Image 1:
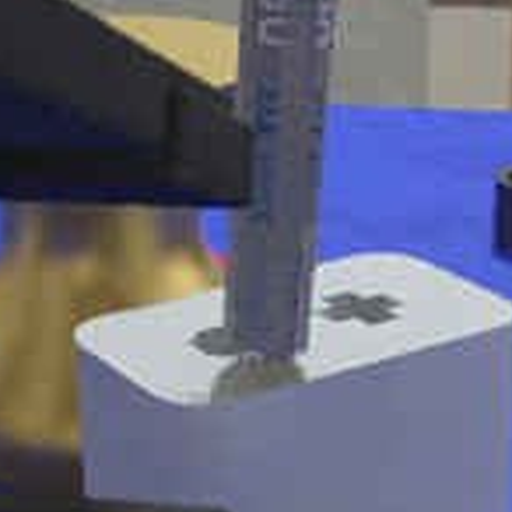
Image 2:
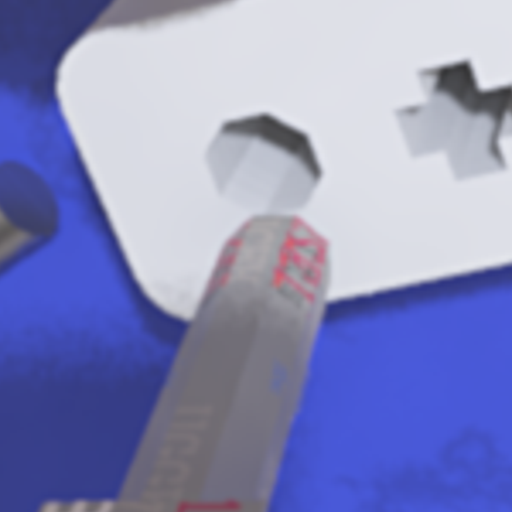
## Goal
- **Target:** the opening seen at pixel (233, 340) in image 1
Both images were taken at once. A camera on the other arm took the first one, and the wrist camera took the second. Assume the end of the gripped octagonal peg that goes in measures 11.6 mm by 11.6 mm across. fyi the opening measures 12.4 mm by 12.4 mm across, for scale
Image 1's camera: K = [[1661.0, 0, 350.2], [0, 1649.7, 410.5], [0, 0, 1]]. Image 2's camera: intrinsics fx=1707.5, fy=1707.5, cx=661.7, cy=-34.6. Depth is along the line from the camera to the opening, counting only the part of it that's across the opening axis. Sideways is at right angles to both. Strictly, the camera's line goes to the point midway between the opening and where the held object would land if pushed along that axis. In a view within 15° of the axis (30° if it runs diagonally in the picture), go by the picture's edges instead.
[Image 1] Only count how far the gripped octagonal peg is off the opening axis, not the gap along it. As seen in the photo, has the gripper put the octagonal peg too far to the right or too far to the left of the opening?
It has put it too far to the right.
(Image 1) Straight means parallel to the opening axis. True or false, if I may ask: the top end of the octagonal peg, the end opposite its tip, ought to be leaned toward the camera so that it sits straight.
True
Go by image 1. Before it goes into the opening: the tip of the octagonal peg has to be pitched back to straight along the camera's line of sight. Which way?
Away from the lens
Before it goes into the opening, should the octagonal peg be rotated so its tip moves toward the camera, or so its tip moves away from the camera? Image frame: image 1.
It should be rotated so its tip moves away from the camera.
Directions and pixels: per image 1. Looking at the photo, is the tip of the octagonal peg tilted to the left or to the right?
To the left.
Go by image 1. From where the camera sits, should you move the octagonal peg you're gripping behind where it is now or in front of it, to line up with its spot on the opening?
Behind
